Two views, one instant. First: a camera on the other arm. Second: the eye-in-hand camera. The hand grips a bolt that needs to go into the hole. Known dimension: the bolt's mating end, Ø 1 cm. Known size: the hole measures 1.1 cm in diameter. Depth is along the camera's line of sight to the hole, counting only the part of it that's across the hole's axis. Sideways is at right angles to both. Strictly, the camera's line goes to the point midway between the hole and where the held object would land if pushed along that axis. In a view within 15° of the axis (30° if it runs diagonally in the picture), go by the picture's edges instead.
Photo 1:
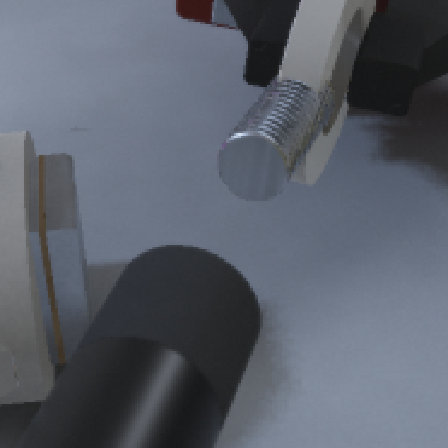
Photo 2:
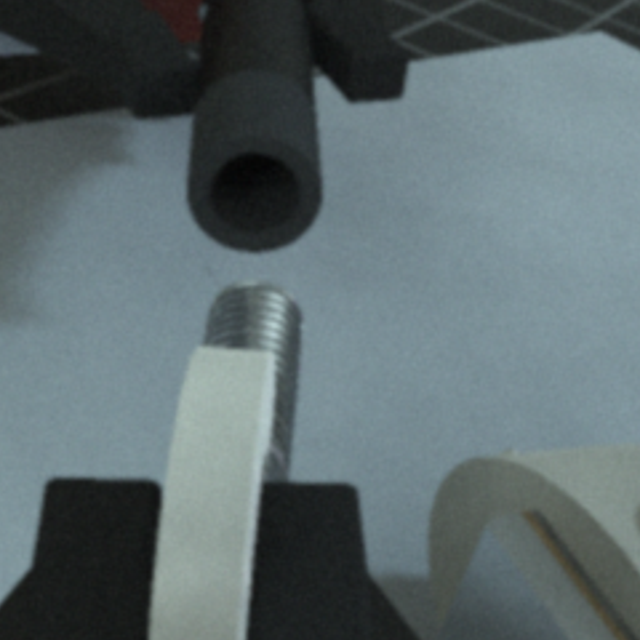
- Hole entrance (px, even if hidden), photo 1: (188, 309)
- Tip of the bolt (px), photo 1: (251, 168)
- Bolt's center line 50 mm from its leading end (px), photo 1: (347, 35)
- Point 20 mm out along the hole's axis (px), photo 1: (231, 222)
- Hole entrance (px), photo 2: (254, 195)
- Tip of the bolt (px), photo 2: (256, 318)
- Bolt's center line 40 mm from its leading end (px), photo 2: (210, 611)
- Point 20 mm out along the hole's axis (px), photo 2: (254, 285)
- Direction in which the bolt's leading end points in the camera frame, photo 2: [0.08, -0.61, 0.79]
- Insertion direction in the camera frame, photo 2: [0.00, -0.62, 0.78]
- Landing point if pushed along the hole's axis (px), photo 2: (256, 177)
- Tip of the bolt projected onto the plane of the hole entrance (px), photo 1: (189, 290)
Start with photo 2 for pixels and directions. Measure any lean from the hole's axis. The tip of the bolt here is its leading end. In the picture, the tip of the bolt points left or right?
right
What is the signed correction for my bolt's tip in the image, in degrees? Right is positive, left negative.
-5°
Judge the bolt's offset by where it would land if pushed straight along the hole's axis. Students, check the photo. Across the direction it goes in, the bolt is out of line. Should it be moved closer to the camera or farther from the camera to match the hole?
Farther
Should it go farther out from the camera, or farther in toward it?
Farther out from the camera, 2.6 mm.
